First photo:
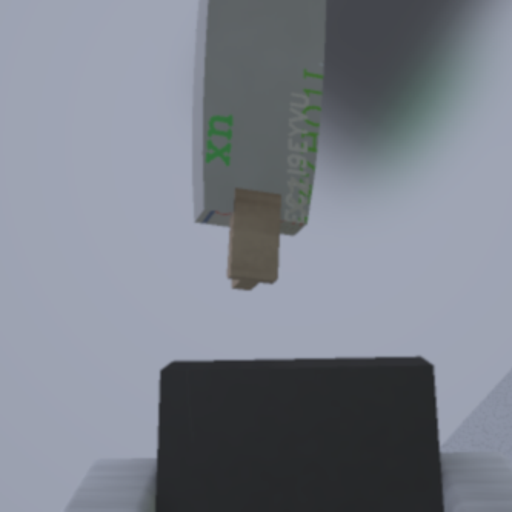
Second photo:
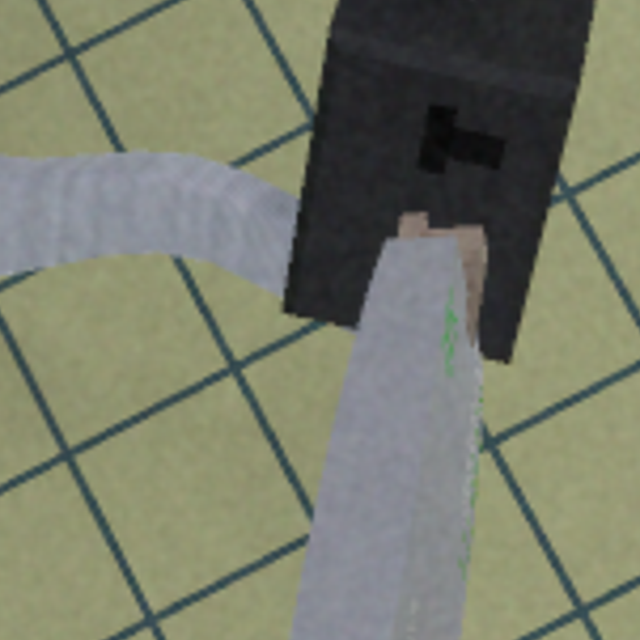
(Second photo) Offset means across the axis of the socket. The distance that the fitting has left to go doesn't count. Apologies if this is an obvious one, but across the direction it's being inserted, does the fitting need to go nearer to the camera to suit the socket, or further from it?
nearer
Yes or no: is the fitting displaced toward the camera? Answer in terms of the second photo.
No
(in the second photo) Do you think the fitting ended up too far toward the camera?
No
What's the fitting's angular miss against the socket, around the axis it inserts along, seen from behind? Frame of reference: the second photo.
19 degrees counterclockwise
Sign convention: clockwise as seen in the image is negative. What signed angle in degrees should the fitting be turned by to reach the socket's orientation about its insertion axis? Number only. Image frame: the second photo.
-19
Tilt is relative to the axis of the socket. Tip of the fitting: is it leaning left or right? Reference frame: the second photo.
Left.
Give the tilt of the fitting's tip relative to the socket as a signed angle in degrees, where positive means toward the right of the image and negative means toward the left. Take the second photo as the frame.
-3°
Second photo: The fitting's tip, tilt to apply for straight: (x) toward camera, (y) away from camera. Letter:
y
